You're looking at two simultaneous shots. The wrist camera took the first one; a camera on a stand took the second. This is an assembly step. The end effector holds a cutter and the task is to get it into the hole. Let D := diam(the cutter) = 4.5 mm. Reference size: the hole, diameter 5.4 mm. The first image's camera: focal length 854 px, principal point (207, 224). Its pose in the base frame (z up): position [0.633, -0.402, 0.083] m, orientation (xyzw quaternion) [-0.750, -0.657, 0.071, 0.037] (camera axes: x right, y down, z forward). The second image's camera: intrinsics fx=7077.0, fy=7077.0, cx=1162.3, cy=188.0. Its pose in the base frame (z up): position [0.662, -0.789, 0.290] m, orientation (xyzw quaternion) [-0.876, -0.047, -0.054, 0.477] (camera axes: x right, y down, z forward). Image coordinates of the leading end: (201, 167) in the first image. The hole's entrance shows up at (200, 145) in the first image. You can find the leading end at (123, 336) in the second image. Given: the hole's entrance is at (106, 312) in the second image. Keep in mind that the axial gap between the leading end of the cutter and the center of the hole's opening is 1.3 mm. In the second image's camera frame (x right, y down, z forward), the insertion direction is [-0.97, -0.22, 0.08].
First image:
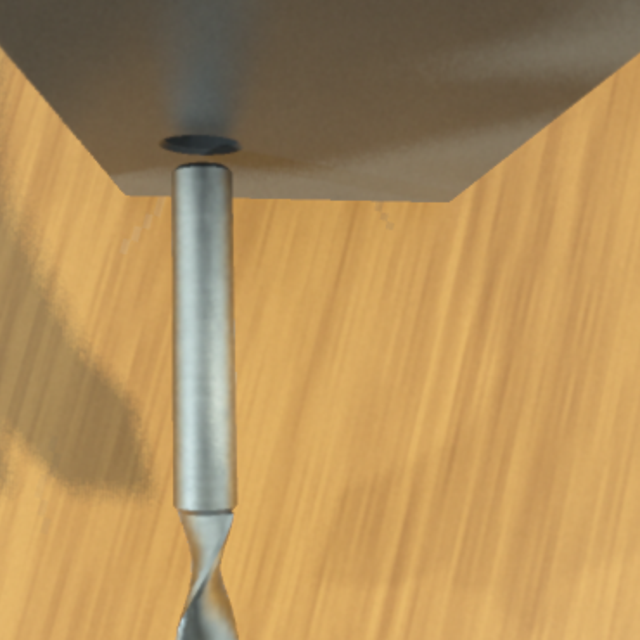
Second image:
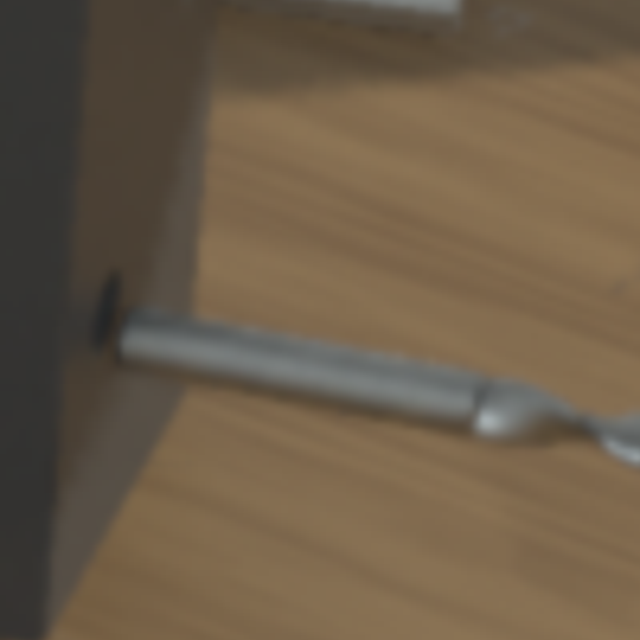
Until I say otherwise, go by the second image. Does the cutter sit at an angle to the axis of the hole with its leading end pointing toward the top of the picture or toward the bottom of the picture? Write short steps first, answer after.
Leading end at (123, 336)
30 mm back along its center line: (567, 424)
If it were straight, that would be at (562, 437)
The difference has a component of 13.3 px toward the top of the picture
At about 15.27 px/mm, that's 13.3 / 15.27 = 0.9 mm
Its back end leans asin(0.9 / 30) = 2° that way, so its leading end points toward the bottom of the picture
Final answer: down
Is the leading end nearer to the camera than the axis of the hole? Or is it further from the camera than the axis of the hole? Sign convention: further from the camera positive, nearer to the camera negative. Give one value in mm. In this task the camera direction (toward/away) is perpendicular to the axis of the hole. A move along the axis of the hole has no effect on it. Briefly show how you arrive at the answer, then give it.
The second image: leading end at (123, 336), hole at (106, 312)
The first image: leading end at (201, 167), hole at (200, 145)
Let g be the gap along the axis, d the offset away from the second image's camera, and s the offset downward in the second image
s ≈ 1.3 mm
In the second image it looks 1.4 mm out along the axis: 0.97 g + 0.22 d = 1.4
In the first image it looks 0.1 mm across the axis (right is positive): 0.85 d - 0.52 s = 0.1
Solving: g = 1.2 mm, d = 0.9 mm
Final answer: 0.9
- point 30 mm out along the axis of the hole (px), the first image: (185, 583)
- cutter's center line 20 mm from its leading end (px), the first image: (204, 446)
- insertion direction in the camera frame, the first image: [0.03, -0.99, 0.15]
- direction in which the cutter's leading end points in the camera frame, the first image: [-0.01, -0.99, 0.15]
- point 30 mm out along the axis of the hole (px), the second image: (546, 413)
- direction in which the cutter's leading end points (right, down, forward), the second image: [-0.98, -0.19, 0.05]
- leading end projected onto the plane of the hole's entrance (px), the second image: (104, 332)
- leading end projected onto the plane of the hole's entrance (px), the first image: (202, 150)
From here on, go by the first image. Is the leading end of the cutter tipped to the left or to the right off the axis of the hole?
left
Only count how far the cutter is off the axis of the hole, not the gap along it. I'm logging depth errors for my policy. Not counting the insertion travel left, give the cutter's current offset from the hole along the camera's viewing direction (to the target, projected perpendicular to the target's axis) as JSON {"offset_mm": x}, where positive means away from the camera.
{"offset_mm": 1.6}
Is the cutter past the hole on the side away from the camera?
Yes
